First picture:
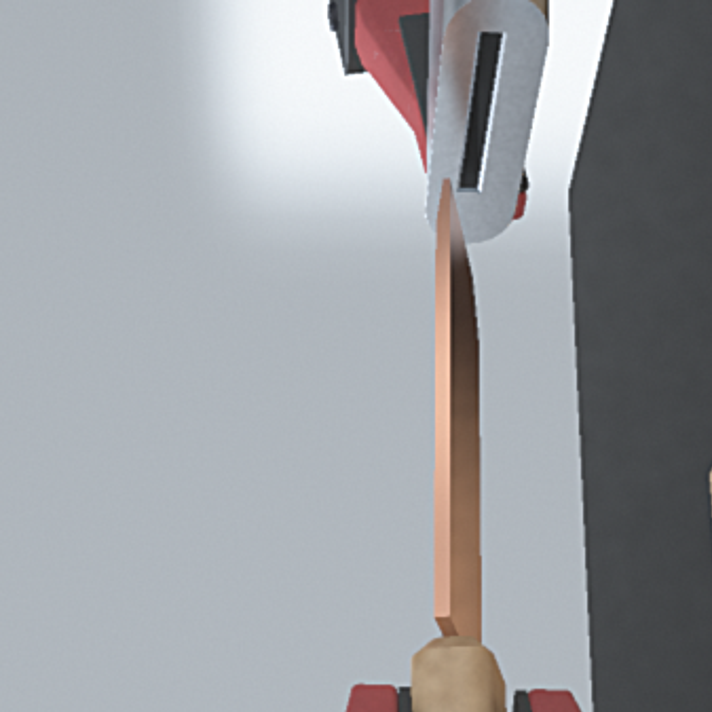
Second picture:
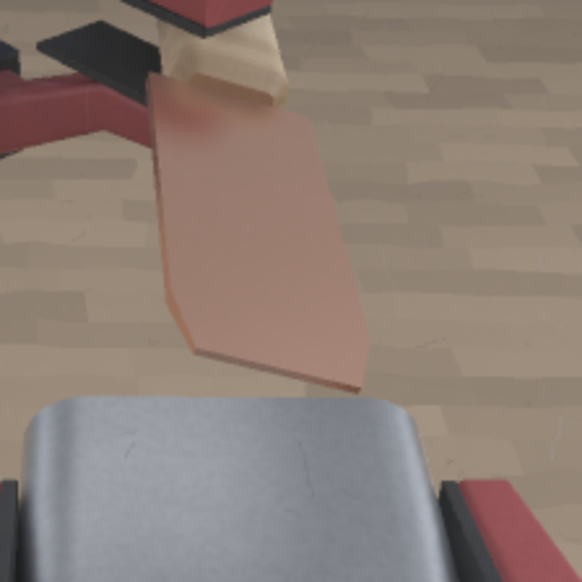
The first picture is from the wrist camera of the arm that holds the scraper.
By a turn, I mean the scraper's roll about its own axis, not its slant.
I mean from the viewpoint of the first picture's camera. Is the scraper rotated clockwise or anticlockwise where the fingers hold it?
anticlockwise
